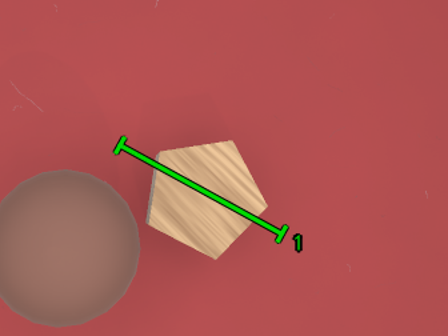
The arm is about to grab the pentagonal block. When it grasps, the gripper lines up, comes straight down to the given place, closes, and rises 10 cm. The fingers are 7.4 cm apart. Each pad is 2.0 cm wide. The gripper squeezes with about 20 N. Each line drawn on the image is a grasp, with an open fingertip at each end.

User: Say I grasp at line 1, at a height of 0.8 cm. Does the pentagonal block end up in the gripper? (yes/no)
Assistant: yes
